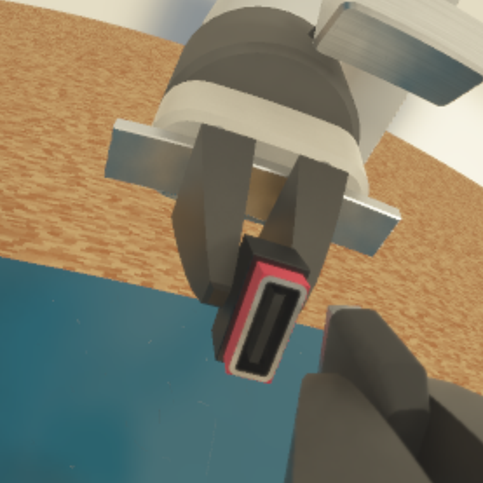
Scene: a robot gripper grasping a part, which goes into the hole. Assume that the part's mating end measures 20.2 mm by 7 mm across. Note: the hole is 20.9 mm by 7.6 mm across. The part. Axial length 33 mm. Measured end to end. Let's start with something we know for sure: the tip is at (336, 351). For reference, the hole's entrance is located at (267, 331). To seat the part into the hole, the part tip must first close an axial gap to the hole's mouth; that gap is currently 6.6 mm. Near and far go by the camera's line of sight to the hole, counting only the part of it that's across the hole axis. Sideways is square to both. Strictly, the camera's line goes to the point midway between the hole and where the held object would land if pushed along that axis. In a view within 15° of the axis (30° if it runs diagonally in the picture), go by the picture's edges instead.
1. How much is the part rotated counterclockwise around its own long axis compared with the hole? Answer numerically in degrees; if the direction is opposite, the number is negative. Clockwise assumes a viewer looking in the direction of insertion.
+15

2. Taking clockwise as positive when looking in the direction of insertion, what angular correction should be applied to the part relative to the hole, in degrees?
15°

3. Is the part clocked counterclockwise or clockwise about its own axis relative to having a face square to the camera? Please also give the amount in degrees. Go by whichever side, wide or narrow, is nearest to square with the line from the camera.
36° clockwise

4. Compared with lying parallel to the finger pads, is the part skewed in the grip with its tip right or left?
left

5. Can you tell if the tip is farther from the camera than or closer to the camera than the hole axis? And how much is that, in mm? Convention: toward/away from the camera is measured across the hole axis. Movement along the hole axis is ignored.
7.5 mm farther

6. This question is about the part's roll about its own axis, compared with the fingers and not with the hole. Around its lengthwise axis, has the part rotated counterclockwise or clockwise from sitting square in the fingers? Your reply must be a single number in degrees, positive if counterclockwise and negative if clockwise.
0

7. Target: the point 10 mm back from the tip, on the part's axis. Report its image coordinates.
(352, 377)

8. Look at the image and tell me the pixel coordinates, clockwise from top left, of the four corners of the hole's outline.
(266, 280), (302, 290), (267, 377), (233, 369)

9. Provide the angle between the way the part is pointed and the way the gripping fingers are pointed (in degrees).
5

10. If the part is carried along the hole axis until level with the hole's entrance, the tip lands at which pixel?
(328, 337)

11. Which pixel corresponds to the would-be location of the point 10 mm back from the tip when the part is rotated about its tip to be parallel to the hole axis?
(351, 377)
